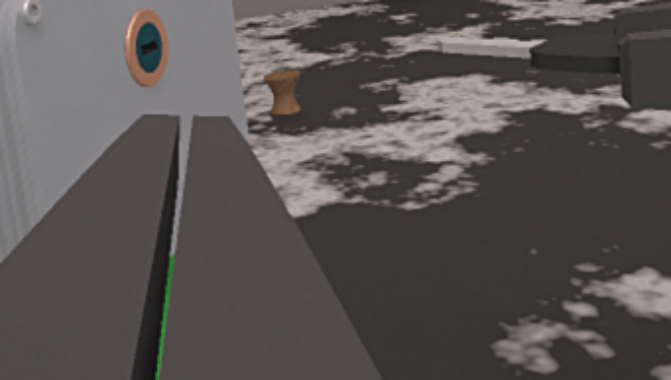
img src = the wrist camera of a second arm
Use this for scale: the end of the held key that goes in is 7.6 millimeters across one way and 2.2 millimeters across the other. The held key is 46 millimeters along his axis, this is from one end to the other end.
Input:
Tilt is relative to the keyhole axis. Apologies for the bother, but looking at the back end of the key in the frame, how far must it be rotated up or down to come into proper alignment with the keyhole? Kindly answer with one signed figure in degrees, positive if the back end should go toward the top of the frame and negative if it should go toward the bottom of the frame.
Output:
+4°
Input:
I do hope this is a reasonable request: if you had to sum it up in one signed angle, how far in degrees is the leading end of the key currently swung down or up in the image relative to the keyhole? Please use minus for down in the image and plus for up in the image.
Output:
+4°
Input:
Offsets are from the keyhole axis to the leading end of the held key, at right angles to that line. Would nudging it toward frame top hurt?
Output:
No
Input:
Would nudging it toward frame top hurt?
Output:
No
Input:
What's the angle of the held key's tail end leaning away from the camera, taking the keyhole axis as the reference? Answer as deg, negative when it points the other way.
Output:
-19
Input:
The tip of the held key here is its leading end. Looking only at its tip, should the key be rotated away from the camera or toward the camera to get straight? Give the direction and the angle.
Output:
Toward the camera, 19°
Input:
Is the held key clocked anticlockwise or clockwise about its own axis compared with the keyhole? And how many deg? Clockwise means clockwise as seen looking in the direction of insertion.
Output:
Unclear from this view: probably between 11° clockwise and 16° anticlockwise. A closer look or another angle would help.
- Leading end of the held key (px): (440, 43)
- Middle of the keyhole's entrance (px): (149, 47)
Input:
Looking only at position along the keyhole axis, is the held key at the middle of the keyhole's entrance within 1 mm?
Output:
No
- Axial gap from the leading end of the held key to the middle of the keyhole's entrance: 77 mm
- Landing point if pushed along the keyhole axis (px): (150, 50)
